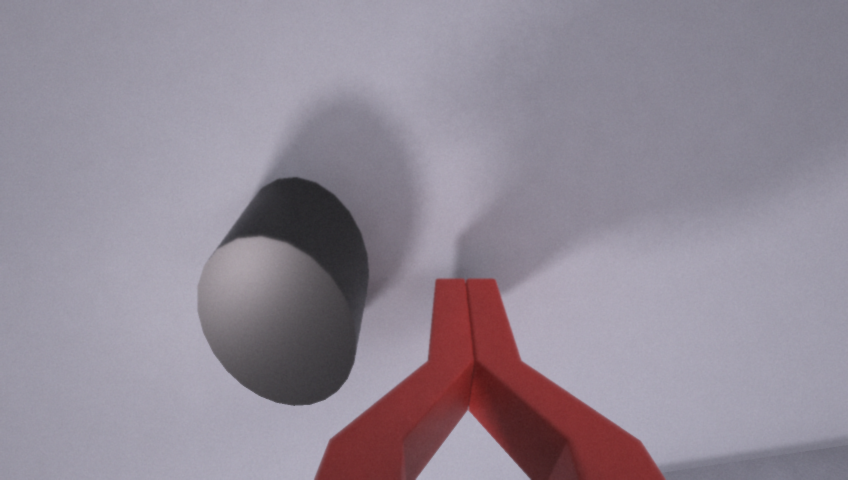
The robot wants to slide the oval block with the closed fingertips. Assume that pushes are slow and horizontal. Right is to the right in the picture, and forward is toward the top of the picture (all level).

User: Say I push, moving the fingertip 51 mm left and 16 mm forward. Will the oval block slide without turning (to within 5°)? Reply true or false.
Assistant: false
